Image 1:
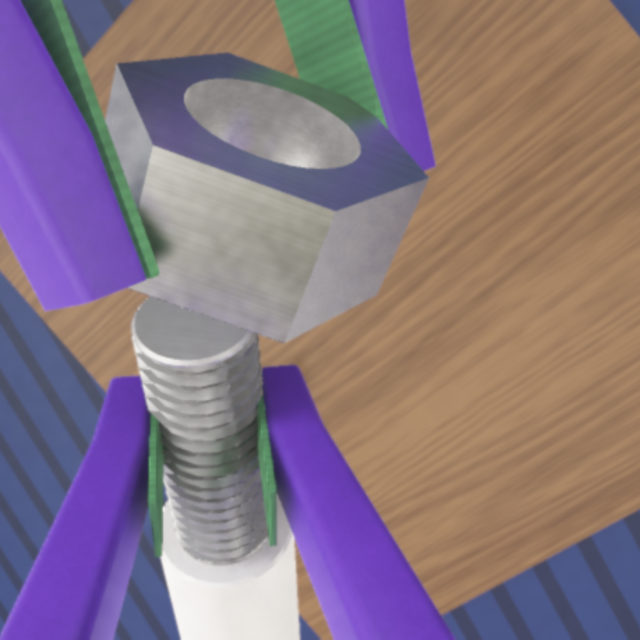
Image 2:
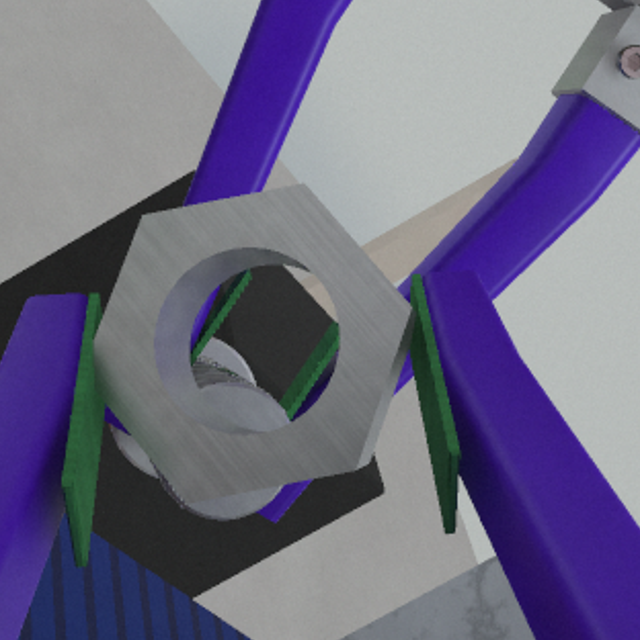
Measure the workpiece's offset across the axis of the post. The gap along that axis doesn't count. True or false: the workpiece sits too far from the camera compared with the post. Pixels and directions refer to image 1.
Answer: False
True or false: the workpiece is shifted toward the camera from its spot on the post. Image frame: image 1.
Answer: True
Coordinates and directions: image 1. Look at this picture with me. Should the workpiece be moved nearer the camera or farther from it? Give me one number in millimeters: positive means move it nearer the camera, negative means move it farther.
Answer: -14.8 mm
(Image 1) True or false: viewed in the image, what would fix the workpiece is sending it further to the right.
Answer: False
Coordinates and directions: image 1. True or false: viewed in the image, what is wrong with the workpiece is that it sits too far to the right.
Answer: True
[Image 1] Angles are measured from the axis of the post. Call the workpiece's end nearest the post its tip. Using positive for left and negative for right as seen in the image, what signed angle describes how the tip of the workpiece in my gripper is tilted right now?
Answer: 20.1°
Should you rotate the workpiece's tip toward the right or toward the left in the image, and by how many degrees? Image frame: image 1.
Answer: Toward the right, 20.1°
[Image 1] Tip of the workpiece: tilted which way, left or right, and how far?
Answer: 20.1° to the left
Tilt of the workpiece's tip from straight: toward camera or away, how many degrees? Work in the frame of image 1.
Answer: Toward, 4.2°
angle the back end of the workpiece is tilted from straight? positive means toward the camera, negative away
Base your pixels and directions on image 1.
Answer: -4.2°
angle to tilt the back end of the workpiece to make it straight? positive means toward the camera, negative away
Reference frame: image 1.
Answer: +4.2°
